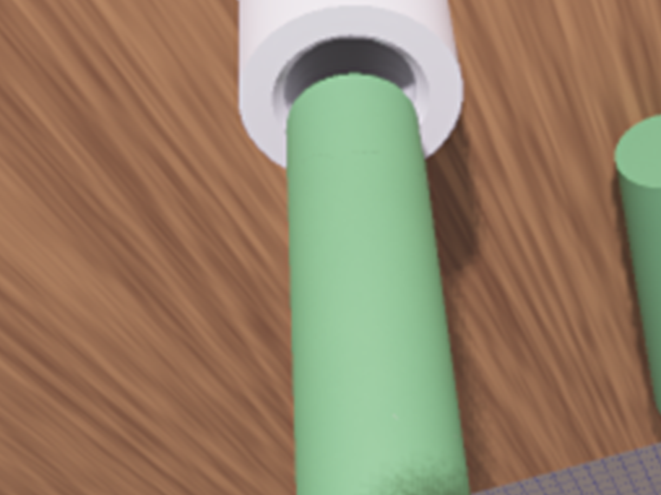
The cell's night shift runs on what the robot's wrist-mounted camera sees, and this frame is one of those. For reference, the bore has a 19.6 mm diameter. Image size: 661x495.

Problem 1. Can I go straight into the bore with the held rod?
Yes. It's lined up and straight, so slide it straight in.
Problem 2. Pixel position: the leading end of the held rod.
(352, 129)
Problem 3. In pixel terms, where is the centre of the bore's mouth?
(351, 100)
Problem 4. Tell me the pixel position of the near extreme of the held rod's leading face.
(348, 74)
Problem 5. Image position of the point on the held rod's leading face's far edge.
(356, 178)
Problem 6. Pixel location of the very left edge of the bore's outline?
(284, 105)
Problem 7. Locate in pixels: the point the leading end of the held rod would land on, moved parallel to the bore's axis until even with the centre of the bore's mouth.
(350, 101)
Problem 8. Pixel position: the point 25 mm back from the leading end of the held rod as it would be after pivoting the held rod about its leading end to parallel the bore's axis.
(363, 258)
